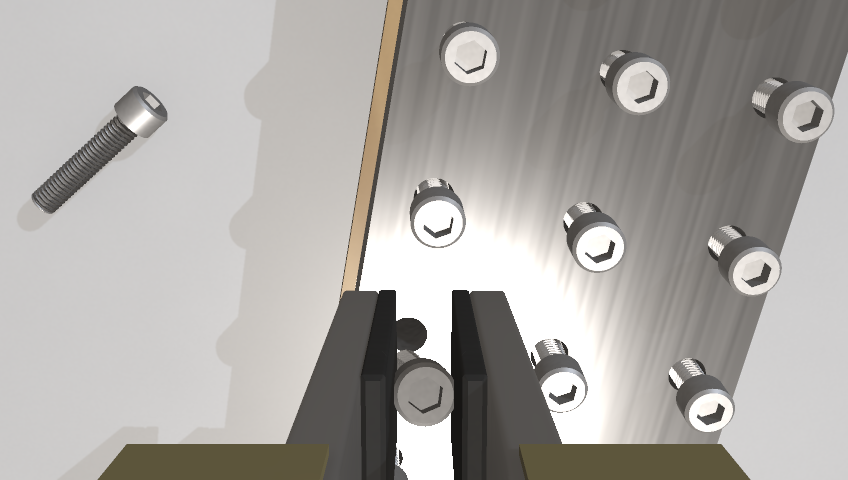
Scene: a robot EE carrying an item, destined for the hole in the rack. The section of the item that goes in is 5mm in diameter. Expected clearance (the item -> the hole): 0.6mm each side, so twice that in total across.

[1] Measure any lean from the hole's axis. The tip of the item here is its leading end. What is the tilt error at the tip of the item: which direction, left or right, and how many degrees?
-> Left, 5°
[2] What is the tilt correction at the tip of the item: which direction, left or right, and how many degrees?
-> Right, 5°
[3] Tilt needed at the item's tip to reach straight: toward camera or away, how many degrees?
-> Toward, 21°
